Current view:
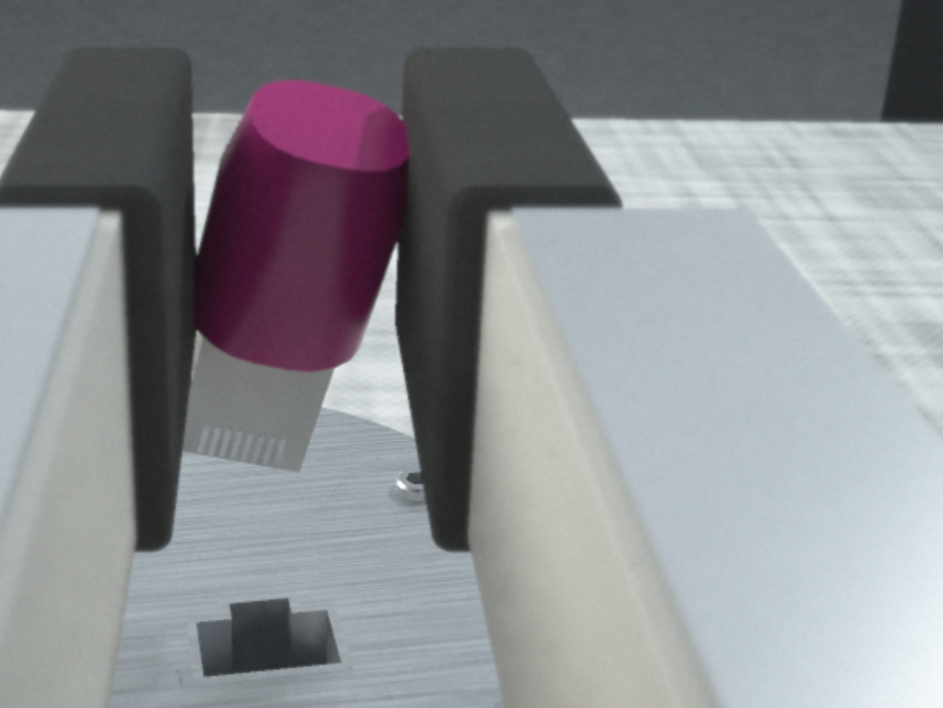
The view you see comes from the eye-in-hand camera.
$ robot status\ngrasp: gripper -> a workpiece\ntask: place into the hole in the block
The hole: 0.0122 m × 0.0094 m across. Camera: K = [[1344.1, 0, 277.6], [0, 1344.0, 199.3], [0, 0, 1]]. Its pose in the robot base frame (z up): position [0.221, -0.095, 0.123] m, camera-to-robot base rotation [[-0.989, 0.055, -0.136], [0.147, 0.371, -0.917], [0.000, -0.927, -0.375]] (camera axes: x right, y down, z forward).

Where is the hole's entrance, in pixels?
(267, 642)
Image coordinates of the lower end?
(238, 437)
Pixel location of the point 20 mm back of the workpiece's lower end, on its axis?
(287, 271)
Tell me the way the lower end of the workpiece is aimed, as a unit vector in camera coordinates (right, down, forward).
[-0.22, 0.80, 0.56]
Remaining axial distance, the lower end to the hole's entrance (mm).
15 mm
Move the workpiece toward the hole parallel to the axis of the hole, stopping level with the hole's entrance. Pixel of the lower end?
(240, 572)
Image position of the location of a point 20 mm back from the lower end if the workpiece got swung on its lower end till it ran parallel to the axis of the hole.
(235, 239)
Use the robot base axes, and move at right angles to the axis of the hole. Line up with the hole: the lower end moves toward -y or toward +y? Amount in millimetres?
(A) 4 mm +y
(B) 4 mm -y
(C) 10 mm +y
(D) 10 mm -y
C
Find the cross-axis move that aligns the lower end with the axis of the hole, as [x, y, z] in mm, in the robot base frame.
[-1.2, 10.3, 0.0]
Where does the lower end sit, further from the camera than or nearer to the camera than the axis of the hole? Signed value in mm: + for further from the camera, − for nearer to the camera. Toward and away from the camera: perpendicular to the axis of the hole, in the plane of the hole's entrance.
10
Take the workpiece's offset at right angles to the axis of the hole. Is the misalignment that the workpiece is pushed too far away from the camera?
Yes
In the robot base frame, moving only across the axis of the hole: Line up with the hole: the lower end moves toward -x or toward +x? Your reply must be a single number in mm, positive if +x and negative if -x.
-1
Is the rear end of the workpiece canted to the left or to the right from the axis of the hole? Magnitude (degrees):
13° right
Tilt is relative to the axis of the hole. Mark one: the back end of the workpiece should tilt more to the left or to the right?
left
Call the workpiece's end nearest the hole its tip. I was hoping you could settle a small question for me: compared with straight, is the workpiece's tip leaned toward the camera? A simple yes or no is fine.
No
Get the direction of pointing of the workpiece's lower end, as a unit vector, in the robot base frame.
[0.19, -0.25, -0.95]
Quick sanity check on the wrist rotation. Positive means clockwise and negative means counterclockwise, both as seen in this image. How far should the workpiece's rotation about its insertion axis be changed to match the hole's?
-8°
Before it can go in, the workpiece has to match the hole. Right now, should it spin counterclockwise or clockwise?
counterclockwise
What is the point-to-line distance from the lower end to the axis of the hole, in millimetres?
10
